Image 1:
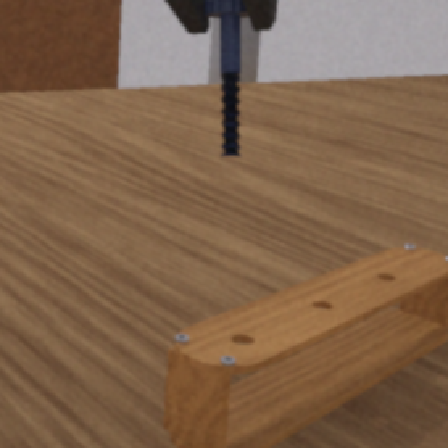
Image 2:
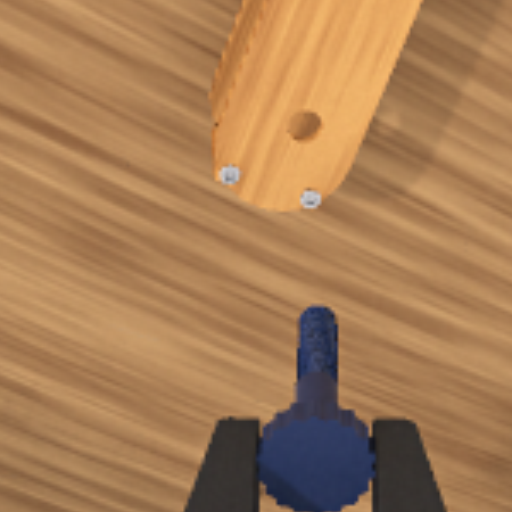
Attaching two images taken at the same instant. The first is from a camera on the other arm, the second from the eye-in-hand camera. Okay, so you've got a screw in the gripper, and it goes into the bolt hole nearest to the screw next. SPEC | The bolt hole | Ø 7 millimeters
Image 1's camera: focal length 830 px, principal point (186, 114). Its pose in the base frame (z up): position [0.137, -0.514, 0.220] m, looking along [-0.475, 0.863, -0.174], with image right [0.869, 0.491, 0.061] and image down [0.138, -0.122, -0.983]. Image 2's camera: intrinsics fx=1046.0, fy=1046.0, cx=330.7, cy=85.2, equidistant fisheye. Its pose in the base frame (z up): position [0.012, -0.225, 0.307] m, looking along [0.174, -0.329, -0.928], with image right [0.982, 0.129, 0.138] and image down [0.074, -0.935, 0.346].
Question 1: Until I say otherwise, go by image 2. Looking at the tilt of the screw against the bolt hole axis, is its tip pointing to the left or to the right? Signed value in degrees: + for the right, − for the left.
5
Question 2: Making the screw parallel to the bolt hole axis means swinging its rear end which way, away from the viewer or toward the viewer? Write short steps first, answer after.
Tip at (318, 321)
30 mm back along its center line: (316, 414)
If it were straight, that would be at (346, 441)
The difference has a component of 30.6 px toward the viewer
At about 5.73 px/mm, that's 30.6 / 5.73 = 5.3 mm
Its rear end leans asin(5.3 / 30) = 10° that way, so its tip points away from the viewer
Answer: Away
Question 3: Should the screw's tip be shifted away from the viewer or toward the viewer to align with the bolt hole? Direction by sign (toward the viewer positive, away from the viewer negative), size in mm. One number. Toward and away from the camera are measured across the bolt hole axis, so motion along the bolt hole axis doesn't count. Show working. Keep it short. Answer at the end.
Image 2: tip at (318, 321), bolt hole at (305, 126)
Image 1: tip at (230, 156), bolt hole at (242, 339)
Let g be the gap along the axis, d the offset away from image 2's camera, and s the offset to the right in image 2
s ≈ -6.6 mm
In image 2 it looks 29.9 mm out along the axis: 0.4 g + 0.92 d + 0.04 s = 29.9
In image 1 it looks 48.3 mm out along the axis: 0.91 g - 0.42 d - 0.03 s = 48.3
Solving: g = 56.6 mm, d = 8.2 mm
Answer: 8.2
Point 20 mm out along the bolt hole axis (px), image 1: (247, 275)
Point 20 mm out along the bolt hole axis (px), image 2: (317, 167)
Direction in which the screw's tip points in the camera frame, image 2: [-0.01, -0.20, 0.98]
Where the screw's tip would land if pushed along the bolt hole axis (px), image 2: (282, 169)
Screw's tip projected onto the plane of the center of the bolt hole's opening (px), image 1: (217, 349)
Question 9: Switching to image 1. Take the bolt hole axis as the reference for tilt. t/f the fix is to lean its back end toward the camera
true
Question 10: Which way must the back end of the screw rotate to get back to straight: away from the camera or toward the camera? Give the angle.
Toward the camera, 11°
